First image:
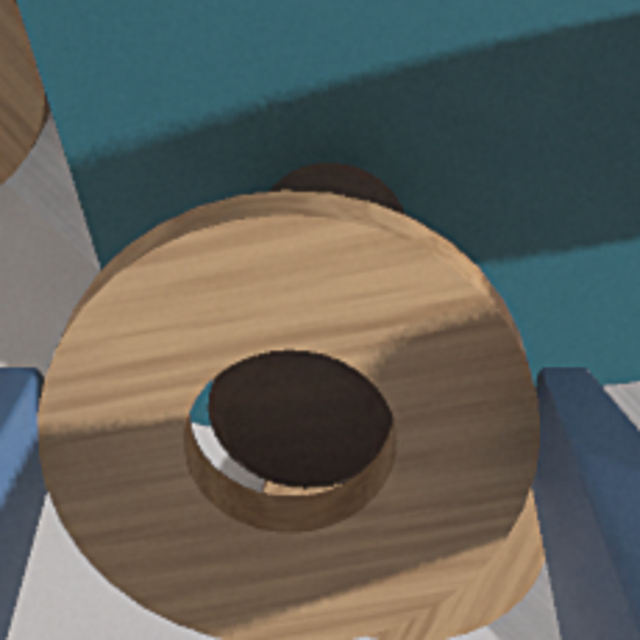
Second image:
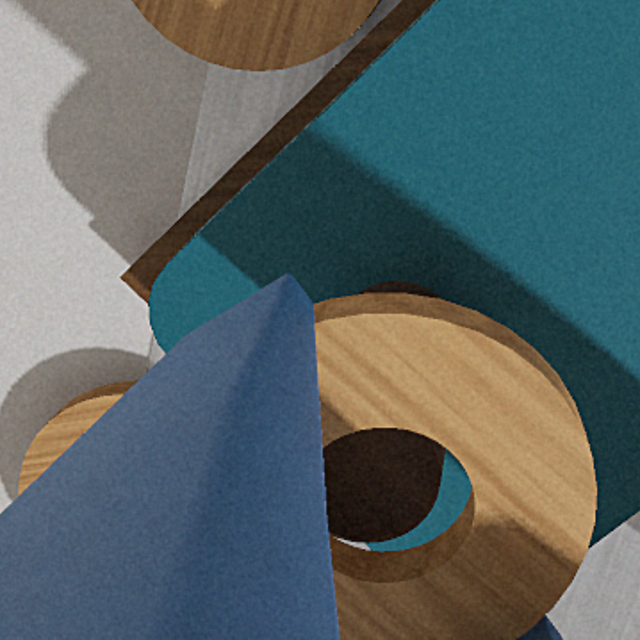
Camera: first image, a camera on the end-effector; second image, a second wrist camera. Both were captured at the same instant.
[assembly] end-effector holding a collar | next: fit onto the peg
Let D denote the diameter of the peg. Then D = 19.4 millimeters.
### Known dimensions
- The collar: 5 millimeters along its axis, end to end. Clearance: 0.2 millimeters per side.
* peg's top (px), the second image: (357, 482)
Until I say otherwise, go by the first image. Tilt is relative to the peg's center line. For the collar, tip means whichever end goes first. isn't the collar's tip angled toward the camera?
no
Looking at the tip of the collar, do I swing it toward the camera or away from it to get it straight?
Toward
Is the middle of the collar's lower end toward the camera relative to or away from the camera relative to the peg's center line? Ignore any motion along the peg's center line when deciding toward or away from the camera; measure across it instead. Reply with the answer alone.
toward
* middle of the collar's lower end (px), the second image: (385, 478)
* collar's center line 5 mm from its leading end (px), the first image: (290, 442)
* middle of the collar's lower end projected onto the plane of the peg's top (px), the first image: (295, 388)
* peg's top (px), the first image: (299, 428)
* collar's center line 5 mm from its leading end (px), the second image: (384, 506)
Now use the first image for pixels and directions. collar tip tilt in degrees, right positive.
-4.5
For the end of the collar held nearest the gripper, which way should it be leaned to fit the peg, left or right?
left
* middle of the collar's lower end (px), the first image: (292, 409)
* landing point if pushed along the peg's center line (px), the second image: (389, 462)
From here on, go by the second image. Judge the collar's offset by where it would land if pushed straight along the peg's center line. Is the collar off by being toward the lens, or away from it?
Toward the lens, 3.8 mm.
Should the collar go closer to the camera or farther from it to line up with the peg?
Farther
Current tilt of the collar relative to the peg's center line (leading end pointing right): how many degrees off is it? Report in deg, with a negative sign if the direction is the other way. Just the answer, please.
-7.2
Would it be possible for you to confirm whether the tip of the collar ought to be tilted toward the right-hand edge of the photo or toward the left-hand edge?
It ought to be tilted toward the right-hand edge.
